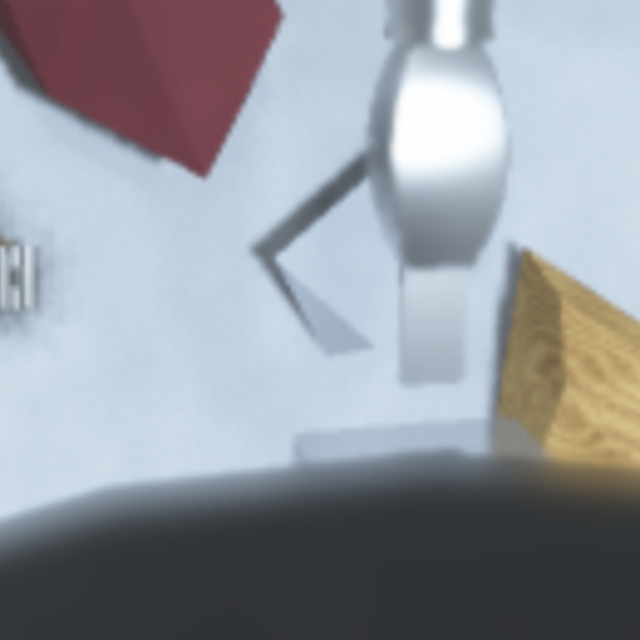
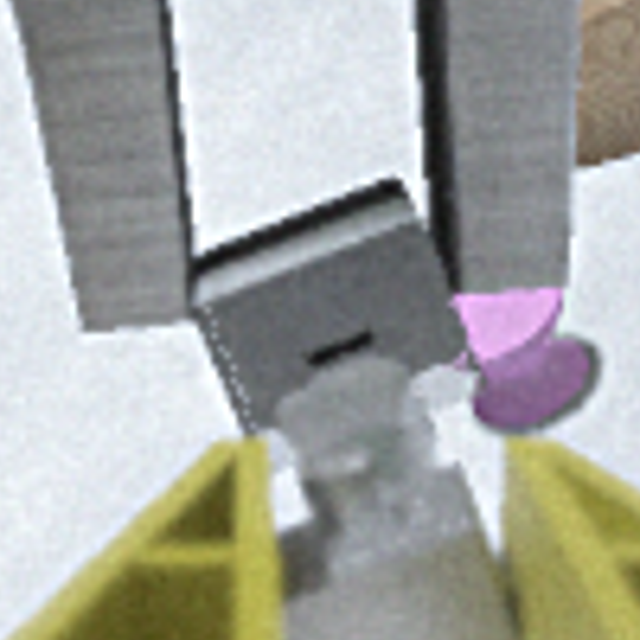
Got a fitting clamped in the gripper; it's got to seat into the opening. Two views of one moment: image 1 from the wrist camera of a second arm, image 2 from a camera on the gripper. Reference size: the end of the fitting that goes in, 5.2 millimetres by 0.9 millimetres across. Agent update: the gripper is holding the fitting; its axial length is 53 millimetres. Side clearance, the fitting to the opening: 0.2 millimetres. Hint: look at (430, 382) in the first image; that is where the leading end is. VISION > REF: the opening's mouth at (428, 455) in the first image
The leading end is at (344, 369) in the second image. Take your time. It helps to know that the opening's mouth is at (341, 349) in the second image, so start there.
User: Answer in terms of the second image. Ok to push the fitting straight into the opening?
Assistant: Yes. It's lined up and straight, so push it straight in.
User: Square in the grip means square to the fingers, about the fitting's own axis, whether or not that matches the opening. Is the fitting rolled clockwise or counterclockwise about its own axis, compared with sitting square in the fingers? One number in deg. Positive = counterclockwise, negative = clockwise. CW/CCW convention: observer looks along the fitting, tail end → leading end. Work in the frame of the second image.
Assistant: 22
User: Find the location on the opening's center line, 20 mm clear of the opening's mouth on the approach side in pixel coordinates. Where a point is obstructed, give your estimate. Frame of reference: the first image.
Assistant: (434, 210)
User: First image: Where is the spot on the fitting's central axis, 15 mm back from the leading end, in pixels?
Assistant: (435, 196)
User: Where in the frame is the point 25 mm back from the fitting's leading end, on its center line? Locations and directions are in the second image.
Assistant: (364, 468)
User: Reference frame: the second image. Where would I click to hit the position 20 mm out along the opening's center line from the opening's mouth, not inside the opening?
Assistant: (355, 419)
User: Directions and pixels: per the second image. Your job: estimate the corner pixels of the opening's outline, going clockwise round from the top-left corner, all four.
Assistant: (305, 355), (371, 329), (377, 343), (310, 369)
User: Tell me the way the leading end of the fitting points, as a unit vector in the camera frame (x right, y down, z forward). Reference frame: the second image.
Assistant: [0.01, -0.34, 0.94]
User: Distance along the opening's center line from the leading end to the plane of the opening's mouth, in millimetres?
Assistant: 6.1 mm
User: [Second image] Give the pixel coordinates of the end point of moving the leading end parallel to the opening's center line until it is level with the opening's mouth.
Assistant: (340, 349)
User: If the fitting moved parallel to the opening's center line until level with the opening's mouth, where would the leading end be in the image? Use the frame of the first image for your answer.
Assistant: (428, 455)
